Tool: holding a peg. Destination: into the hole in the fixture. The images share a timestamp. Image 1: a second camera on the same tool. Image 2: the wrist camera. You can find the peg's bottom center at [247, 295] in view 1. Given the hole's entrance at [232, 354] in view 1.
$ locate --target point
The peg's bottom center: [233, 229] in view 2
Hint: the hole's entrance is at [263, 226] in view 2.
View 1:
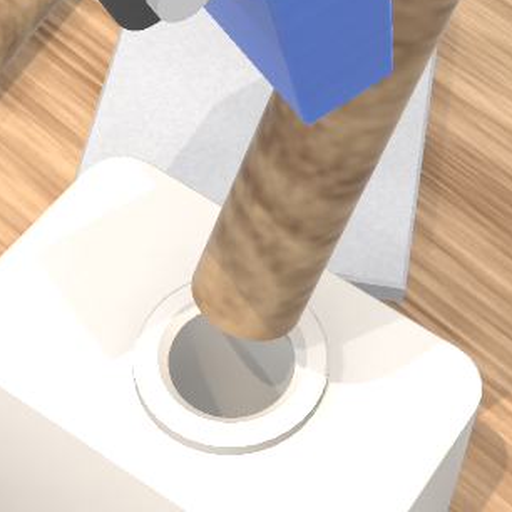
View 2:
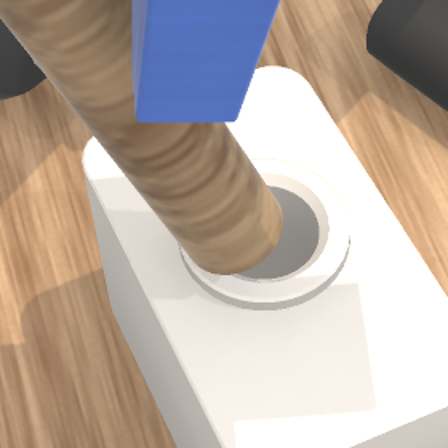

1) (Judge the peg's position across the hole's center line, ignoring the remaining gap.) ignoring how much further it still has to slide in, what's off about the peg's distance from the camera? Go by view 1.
it's too far
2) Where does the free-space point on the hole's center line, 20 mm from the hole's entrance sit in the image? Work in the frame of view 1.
[238, 251]
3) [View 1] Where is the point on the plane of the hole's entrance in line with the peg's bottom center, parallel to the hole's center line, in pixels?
[245, 317]
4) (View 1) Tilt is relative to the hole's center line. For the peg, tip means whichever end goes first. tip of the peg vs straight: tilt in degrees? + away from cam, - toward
-11.1°
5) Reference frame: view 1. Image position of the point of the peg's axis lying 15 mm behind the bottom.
[292, 198]
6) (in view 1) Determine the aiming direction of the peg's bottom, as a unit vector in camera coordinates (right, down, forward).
[-0.37, 0.75, 0.56]
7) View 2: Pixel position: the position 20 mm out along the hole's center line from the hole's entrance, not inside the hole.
[259, 130]
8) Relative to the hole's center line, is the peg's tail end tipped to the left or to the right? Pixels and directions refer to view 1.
right
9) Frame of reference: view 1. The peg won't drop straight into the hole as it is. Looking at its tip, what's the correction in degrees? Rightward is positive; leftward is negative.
+15.1°
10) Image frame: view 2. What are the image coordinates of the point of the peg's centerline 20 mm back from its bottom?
[168, 140]
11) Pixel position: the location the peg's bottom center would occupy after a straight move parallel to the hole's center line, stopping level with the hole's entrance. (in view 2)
[234, 249]
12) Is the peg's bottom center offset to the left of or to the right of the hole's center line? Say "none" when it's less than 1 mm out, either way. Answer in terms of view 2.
left
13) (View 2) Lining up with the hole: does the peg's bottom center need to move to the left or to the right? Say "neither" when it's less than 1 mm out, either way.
right
